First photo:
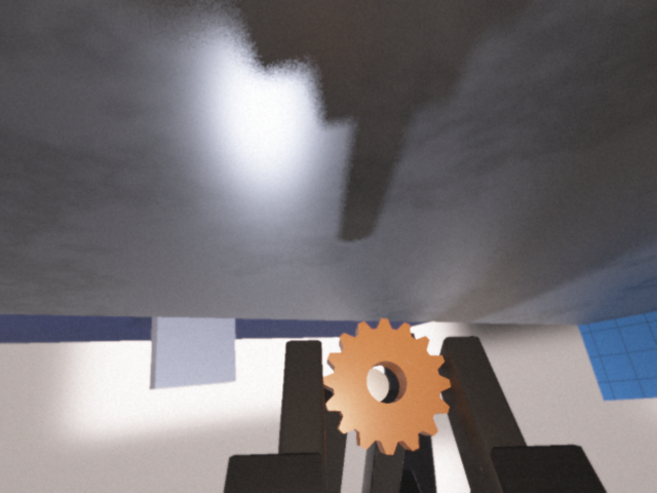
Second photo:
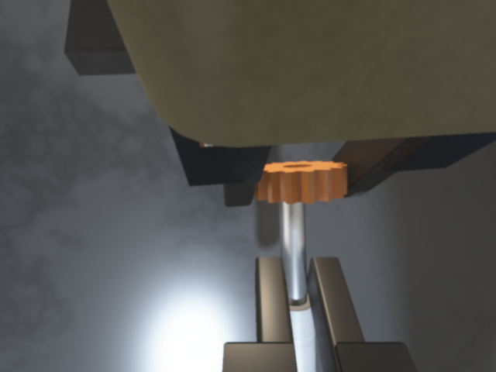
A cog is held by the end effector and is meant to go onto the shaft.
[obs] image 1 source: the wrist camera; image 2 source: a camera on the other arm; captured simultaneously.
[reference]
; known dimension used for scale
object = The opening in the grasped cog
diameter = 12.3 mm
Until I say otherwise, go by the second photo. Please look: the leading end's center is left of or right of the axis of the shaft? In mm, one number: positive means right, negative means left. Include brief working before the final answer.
Leading end at [298, 193], shaft at [291, 197]
Gap along the axis ≈ 1.4 mm
Pushed straight on, it lands at [298, 196]
Its miss has a component of 6.6 px right
Scale that way ≈ 2.39 px/mm
Offset = 6.6 / 2.39 = 2.8 mm
Answer: 2.8
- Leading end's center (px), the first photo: [381, 385]
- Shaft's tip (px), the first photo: [372, 385]
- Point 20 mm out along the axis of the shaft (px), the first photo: [381, 378]
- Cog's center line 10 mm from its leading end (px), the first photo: [385, 382]
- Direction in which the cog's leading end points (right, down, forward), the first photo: [-0.02, 0.43, 0.90]
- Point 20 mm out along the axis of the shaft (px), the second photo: [290, 149]
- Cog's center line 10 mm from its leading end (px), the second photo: [297, 169]
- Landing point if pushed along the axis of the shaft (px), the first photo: [380, 385]
